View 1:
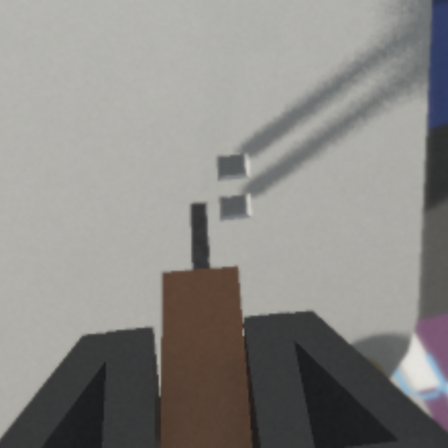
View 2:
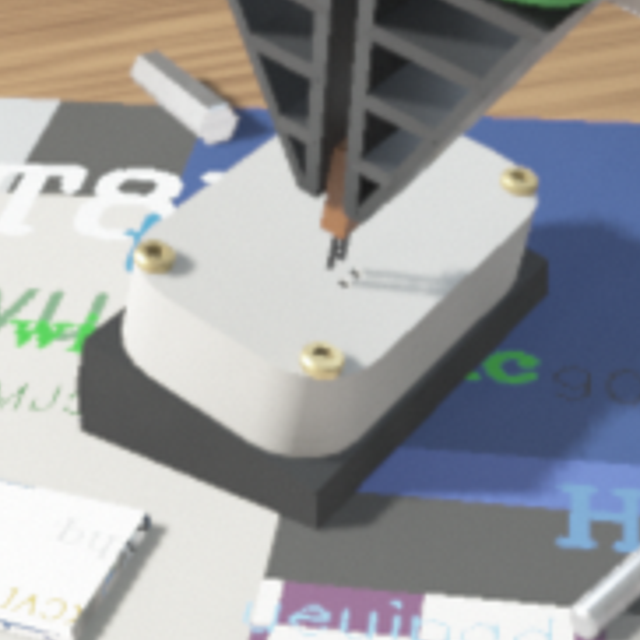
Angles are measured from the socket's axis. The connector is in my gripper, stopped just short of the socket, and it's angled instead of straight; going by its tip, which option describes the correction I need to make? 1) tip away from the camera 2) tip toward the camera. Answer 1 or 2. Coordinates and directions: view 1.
2
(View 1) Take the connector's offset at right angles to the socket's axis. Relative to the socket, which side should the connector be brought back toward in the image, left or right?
Right
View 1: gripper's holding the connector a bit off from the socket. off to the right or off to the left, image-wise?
to the left
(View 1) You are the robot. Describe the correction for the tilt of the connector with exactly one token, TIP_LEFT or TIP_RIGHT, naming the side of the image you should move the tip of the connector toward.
TIP_LEFT
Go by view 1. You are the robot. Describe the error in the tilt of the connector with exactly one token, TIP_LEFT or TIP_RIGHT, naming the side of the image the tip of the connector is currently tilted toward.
TIP_RIGHT
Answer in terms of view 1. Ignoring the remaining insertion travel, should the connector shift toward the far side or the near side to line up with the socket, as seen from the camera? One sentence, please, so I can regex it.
It should shift toward the near side.
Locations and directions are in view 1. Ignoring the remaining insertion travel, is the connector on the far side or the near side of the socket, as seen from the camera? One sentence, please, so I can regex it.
It is on the far side.
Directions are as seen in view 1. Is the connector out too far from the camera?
Yes
